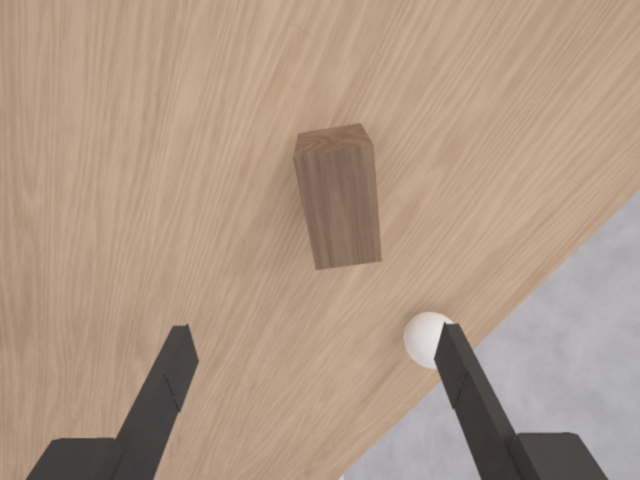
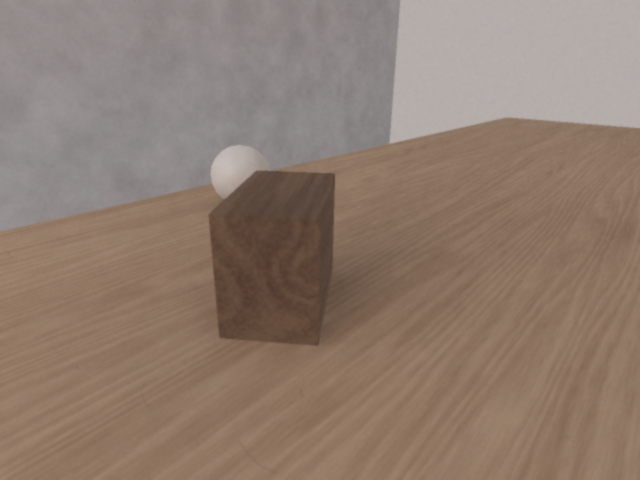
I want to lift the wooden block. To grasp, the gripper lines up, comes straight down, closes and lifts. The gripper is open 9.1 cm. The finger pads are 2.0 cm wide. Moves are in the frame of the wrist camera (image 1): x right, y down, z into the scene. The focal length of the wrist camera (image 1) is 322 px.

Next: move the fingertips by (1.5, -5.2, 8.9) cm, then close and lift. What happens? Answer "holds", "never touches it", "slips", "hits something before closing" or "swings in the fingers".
holds

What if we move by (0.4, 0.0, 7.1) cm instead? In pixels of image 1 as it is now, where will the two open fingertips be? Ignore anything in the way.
(247, 304) and (401, 303)

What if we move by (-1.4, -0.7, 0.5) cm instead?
(163, 319) and (397, 317)
